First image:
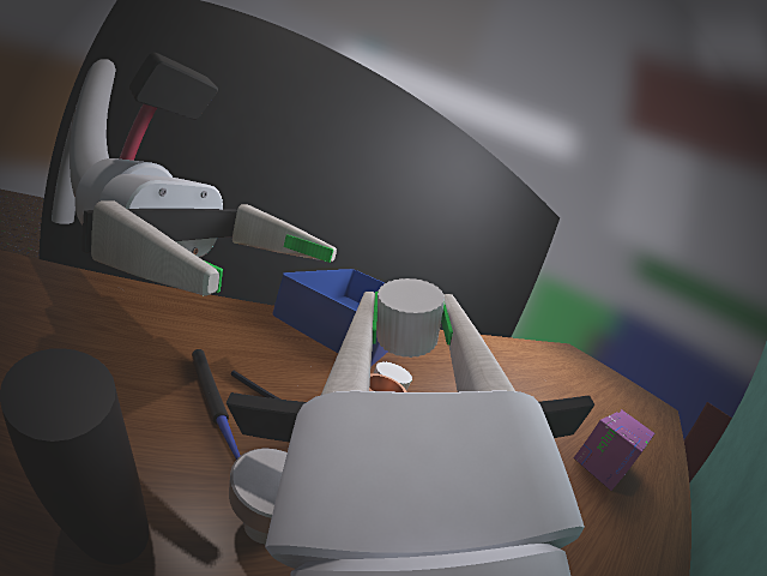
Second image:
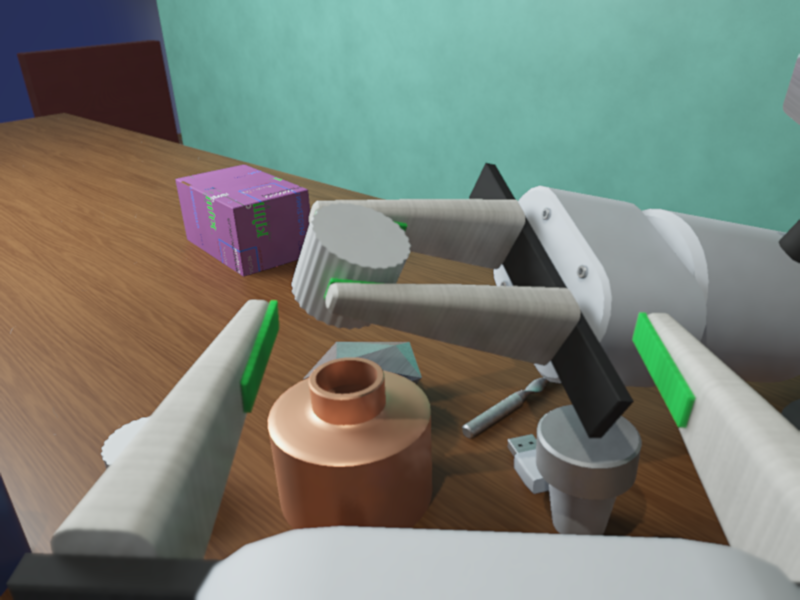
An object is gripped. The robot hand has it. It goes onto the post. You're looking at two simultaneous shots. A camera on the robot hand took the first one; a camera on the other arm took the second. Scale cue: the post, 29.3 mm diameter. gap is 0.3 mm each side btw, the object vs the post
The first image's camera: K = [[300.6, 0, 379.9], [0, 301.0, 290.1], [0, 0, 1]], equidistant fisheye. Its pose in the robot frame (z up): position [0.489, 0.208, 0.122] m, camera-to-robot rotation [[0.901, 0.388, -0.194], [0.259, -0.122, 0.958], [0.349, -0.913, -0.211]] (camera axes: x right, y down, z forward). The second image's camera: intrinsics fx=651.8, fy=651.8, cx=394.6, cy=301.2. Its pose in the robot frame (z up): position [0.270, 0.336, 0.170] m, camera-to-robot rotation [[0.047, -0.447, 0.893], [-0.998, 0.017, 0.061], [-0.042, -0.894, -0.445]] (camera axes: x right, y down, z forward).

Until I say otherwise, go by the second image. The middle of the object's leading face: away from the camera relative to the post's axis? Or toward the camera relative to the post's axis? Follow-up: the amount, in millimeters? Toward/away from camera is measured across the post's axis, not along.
0.0 mm
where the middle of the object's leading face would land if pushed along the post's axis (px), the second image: [346, 376]
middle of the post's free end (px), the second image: [346, 376]
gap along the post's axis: 35.0 mm
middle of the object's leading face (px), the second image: [339, 294]
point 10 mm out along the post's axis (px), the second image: [344, 354]
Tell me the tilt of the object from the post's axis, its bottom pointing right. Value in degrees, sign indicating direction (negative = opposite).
-19
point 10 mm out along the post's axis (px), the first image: [391, 373]
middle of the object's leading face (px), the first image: [407, 336]
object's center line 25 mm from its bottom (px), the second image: [359, 241]
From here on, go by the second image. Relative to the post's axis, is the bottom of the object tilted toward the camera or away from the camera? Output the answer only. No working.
away
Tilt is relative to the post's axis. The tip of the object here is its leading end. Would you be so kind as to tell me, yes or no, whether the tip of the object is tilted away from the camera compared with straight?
Yes
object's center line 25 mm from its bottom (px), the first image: [410, 299]
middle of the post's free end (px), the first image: [385, 386]
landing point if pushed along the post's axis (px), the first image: [385, 386]
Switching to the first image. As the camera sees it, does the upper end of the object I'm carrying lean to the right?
No
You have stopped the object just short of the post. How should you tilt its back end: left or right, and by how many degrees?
Right, 14°
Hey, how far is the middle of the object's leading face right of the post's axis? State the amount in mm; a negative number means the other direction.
0.0
